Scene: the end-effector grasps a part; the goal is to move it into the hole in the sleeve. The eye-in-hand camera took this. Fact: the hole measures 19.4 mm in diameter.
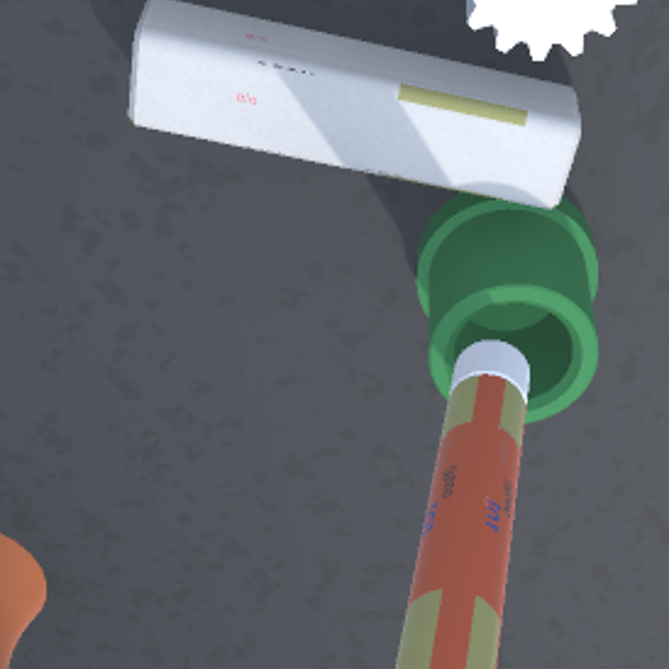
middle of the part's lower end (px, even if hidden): [492, 370]
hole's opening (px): [513, 358]
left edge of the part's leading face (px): [461, 370]
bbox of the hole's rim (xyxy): [453, 308, 573, 406]
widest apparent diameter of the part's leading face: 63 px
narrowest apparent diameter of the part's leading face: 54 px
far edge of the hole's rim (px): [516, 406]
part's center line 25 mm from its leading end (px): [478, 458]
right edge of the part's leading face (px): [524, 369]
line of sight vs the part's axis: 31°
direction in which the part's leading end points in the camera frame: [0.12, -0.64, 0.76]
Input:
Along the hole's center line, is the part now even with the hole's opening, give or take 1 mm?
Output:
yes
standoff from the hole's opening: 0.9 mm
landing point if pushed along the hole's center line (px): [492, 366]
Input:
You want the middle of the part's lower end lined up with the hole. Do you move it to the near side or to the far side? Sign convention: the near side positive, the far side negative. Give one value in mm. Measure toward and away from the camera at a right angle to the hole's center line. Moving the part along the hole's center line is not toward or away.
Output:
1.3
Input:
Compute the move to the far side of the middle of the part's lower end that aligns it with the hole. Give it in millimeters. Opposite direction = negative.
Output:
-1.3
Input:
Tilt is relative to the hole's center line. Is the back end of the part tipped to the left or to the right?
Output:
left
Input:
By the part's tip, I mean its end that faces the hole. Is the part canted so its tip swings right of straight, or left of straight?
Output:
Right
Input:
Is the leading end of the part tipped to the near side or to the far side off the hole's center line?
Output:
far side
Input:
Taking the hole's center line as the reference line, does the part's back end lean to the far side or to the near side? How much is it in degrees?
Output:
near side, 5°
